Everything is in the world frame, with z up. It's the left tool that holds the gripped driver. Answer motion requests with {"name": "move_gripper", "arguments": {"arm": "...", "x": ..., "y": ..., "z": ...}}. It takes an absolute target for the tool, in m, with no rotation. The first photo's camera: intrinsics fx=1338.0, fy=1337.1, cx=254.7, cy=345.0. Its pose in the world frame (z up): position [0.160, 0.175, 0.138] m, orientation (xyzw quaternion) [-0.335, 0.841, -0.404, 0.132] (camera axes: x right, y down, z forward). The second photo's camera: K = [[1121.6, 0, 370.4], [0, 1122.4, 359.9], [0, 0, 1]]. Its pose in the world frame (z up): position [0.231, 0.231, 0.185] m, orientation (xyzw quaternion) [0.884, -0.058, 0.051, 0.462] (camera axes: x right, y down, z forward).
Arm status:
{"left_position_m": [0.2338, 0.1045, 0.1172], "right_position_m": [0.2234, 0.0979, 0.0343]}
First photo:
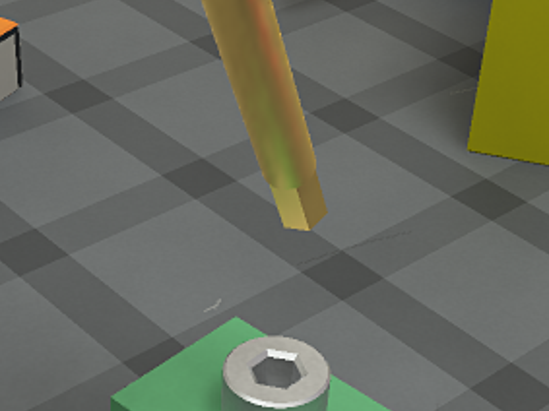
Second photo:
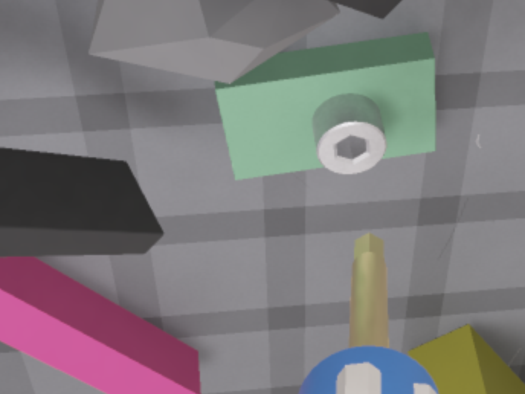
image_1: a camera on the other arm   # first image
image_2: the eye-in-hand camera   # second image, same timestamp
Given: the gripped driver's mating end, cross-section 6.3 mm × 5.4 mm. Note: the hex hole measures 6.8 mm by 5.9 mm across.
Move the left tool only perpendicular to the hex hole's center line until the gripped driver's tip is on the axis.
{"name": "move_gripper", "arguments": {"arm": "left", "x": 0.2339, "y": 0.1070, "z": 0.1172}}

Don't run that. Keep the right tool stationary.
{"name": "move_gripper", "arguments": {"arm": "right", "x": 0.2234, "y": 0.0979, "z": 0.0343}}
